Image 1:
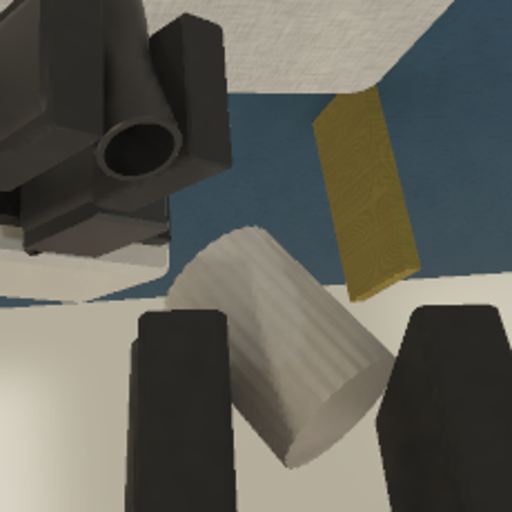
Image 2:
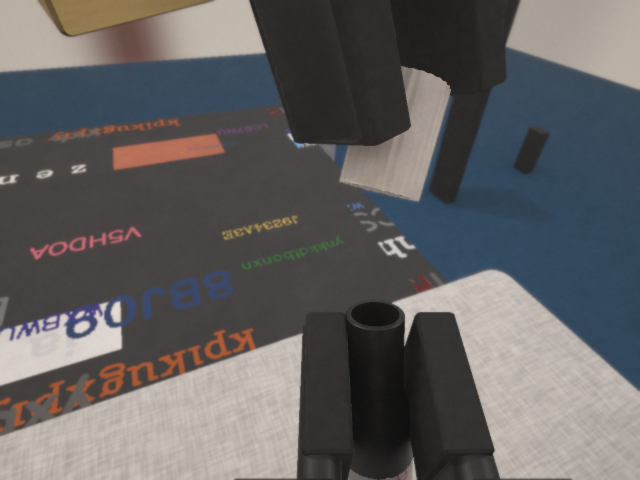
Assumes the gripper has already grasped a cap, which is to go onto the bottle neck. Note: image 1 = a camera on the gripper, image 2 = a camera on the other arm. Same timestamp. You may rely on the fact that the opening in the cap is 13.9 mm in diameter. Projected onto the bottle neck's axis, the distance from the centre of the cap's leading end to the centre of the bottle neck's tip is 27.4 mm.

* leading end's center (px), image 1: (217, 279)
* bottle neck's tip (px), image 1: (139, 150)
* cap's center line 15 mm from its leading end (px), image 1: (296, 364)
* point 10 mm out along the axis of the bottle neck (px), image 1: (157, 198)
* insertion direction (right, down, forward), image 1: [-0.30, -0.69, 0.66]
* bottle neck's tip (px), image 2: (375, 313)
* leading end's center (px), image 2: (378, 191)
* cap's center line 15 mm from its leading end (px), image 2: (397, 120)
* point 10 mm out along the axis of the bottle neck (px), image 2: (375, 273)
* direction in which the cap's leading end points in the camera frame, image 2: [-0.25, 0.96, 0.13]
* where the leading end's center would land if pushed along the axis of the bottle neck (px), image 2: (378, 304)
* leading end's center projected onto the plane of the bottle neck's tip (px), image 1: (160, 134)

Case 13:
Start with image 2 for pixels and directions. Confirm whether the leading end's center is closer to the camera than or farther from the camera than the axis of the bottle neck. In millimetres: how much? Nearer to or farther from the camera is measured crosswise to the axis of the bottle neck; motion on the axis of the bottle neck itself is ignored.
4 mm farther

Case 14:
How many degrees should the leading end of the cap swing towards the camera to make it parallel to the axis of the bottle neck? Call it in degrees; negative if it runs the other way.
-14

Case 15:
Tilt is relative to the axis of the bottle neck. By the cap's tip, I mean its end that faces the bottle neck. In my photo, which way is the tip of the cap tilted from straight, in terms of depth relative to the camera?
Toward the camera

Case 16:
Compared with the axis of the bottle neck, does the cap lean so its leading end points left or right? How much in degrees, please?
15 degrees left

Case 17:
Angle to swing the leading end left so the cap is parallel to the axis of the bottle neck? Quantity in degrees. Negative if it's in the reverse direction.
-15

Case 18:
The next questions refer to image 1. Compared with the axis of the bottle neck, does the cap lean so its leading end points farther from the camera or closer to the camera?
closer

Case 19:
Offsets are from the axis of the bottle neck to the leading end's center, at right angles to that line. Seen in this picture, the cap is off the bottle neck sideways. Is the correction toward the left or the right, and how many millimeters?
Toward the left, 4 mm

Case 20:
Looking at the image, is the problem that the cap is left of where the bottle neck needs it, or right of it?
It's right of it.
